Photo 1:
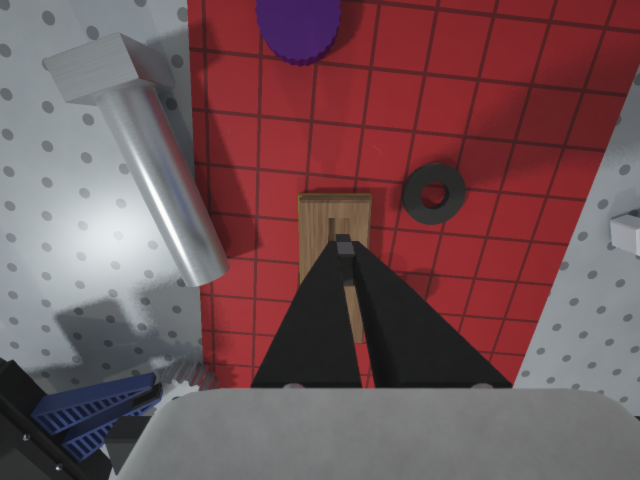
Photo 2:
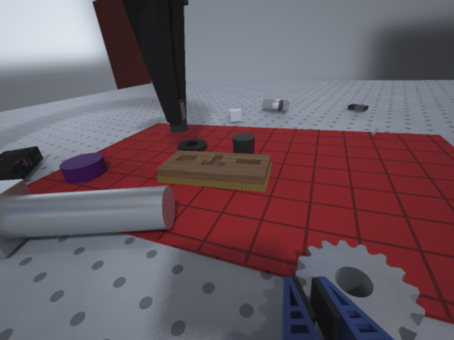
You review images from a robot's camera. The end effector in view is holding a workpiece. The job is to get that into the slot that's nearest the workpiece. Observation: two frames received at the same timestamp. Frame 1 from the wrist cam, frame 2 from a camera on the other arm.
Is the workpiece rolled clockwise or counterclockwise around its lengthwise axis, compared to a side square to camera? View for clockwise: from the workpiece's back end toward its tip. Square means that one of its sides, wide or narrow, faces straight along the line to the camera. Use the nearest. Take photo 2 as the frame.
clockwise

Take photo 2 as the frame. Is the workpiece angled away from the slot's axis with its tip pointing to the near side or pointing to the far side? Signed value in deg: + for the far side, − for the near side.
0

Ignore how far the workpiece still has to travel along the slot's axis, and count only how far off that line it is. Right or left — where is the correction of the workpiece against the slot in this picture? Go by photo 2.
Right

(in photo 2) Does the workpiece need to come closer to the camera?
Yes.

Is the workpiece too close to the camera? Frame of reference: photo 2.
No.
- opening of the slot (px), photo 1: x=338, y=233
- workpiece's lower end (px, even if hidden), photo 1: x=342, y=247
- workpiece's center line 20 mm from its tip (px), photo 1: x=344, y=261
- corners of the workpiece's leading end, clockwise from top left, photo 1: x=336, y=234, x=348, y=234, x=347, y=258, x=336, y=258
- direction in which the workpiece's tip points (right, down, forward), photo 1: [0.00, -0.34, 0.94]
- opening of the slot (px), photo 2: x=186, y=158
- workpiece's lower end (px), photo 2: x=179, y=131
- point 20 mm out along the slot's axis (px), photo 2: x=183, y=140
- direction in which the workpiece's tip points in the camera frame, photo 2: [0.07, 0.88, 0.47]
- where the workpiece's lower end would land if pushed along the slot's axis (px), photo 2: x=184, y=158
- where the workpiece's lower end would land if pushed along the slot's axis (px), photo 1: x=338, y=230
